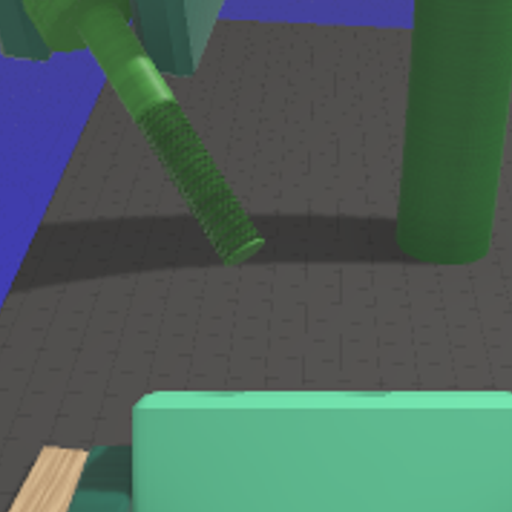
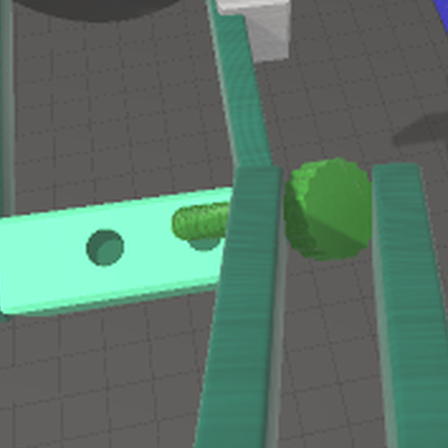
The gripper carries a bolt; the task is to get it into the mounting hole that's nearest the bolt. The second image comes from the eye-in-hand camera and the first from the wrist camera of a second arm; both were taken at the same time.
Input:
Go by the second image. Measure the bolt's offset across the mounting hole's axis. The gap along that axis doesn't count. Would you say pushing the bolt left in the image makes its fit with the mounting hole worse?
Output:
Yes
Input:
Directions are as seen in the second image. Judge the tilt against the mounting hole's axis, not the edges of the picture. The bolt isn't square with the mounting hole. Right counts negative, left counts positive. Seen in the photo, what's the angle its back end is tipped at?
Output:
-33°
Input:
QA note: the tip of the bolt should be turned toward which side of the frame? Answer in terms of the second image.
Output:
Right
